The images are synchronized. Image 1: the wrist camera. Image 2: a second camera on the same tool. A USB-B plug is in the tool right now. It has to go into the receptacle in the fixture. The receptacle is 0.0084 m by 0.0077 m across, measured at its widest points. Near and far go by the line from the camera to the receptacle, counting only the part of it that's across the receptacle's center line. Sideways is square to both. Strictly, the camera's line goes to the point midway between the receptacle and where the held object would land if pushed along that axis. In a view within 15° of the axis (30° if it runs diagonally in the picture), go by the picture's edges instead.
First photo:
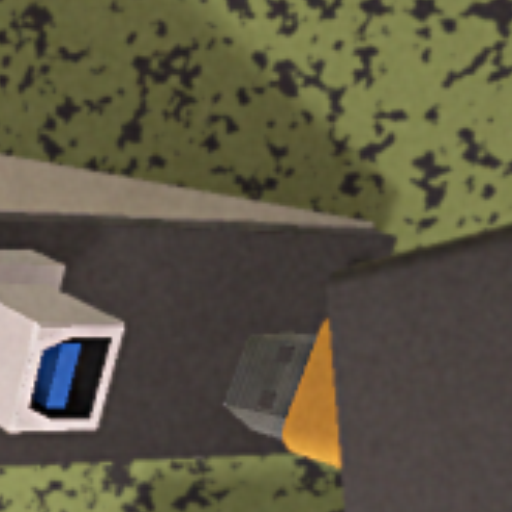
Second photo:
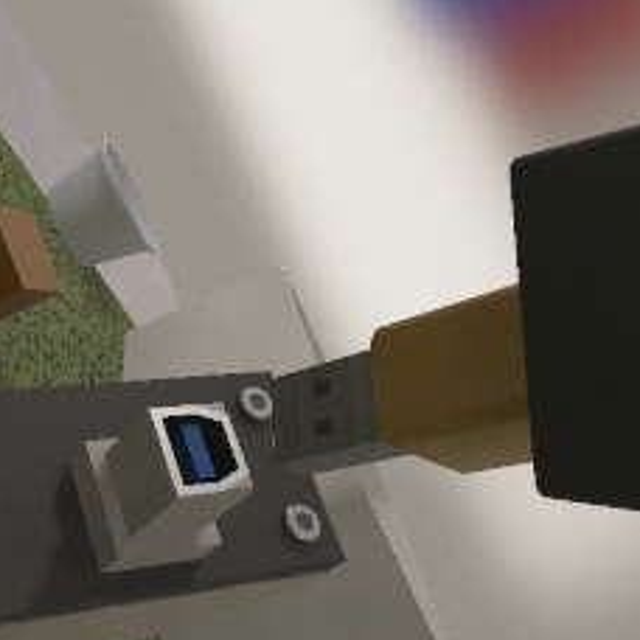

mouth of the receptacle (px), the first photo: (68, 378)
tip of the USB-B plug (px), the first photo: (275, 383)
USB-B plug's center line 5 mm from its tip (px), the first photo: (313, 390)
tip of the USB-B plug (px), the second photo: (297, 431)
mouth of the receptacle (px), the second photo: (201, 447)
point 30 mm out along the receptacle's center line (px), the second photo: (358, 306)
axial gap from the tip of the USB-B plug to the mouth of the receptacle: 20 mm
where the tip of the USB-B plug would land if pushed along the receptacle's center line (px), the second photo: (197, 510)
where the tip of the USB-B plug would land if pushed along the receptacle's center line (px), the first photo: (114, 306)
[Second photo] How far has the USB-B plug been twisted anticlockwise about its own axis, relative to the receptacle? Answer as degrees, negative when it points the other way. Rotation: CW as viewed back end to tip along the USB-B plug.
-14
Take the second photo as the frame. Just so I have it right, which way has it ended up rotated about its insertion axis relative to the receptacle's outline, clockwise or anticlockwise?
Clockwise
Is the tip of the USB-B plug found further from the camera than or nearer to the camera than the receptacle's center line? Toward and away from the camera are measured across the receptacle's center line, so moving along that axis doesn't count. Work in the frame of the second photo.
nearer
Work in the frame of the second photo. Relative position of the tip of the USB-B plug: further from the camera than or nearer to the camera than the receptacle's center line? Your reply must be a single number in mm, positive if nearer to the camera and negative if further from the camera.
+6
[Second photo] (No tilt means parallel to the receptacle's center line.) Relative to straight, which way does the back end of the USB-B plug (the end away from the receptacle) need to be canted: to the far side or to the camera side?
Camera side
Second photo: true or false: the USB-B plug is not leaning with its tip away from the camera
true
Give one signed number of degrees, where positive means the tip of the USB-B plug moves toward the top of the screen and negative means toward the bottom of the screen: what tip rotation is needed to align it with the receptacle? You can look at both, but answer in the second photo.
-20
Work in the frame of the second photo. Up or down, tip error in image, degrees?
Up 20°
